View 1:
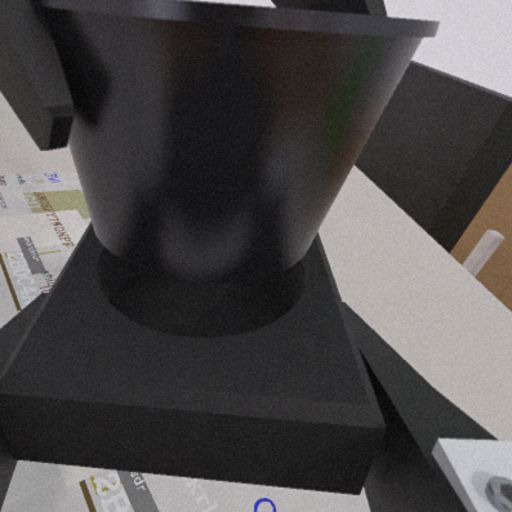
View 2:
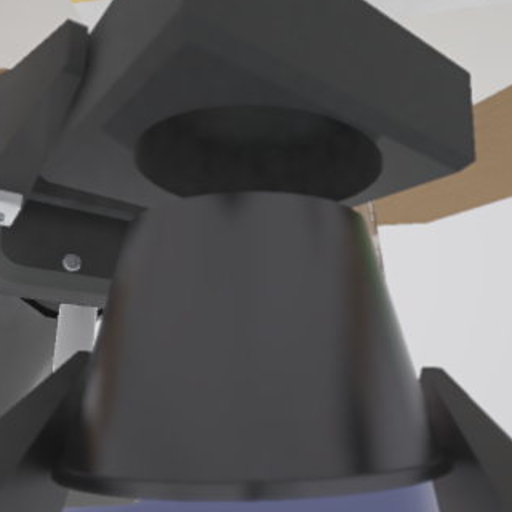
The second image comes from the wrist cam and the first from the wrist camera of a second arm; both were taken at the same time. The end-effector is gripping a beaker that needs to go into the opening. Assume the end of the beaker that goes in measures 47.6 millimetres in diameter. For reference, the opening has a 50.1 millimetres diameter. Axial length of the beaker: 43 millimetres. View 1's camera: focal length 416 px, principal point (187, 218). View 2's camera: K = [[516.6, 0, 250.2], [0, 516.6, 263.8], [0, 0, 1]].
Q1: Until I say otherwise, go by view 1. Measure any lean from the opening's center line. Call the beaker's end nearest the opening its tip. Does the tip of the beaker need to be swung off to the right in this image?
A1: Yes.

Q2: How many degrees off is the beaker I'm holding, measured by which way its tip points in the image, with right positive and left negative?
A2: -3°

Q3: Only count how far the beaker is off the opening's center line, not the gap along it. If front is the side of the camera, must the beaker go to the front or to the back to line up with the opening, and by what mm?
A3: To the back, 2 mm.

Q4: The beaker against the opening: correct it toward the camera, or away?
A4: away

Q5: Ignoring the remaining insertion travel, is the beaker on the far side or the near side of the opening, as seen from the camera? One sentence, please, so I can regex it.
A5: It is on the near side.

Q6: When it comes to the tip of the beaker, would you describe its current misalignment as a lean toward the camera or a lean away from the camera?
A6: Toward
